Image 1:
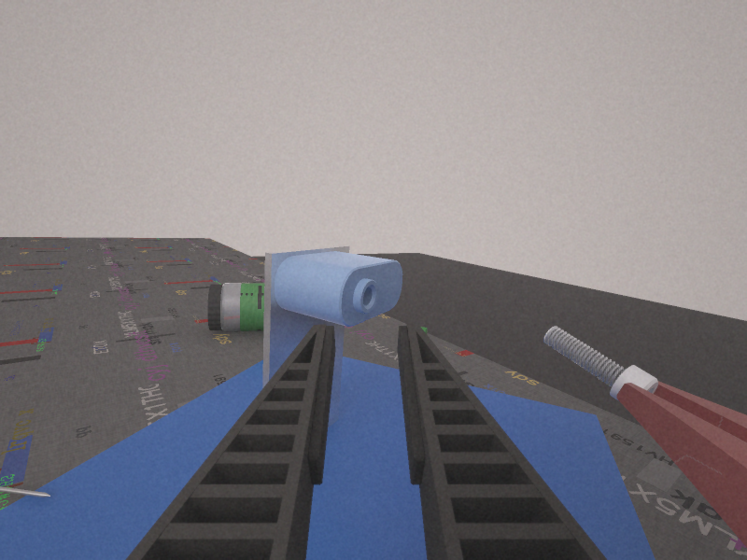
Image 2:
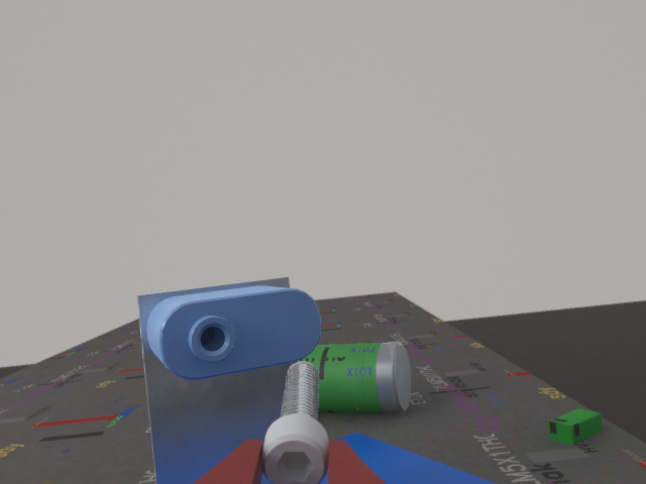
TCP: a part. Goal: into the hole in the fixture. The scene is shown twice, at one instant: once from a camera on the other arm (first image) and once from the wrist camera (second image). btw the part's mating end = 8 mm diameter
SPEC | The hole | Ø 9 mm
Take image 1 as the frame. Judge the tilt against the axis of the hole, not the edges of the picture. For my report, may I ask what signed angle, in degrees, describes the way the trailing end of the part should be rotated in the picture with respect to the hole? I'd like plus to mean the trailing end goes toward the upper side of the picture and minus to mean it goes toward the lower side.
+21°

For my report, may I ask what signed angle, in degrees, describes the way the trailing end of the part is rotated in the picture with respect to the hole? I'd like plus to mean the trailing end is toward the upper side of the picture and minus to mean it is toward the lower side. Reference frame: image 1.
-21°

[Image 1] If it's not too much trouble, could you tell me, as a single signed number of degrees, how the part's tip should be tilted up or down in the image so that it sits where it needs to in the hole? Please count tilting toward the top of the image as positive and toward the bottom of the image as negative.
-21°

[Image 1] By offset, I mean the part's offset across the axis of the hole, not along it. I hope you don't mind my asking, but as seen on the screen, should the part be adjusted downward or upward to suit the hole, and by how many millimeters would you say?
Downward, 0.8 mm

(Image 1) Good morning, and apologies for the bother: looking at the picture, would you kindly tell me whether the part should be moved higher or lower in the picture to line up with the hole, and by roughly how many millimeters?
Lower, by 0.8 mm

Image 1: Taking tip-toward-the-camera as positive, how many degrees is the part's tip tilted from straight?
-21 degrees

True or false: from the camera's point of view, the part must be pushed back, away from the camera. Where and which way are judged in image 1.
False
